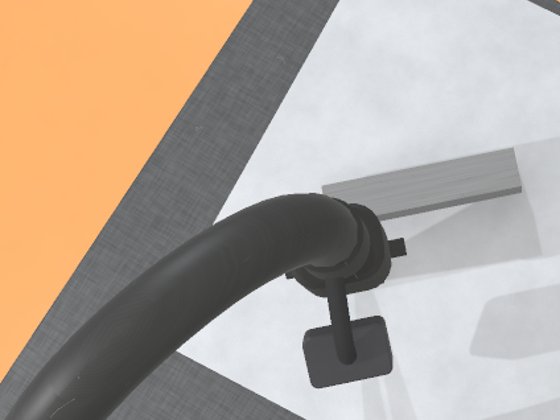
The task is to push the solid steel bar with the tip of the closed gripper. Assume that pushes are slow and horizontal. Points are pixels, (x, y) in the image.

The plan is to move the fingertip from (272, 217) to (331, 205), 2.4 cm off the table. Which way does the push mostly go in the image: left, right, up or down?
right

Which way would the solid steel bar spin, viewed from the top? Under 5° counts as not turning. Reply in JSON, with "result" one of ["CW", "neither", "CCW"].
{"result": "neither"}
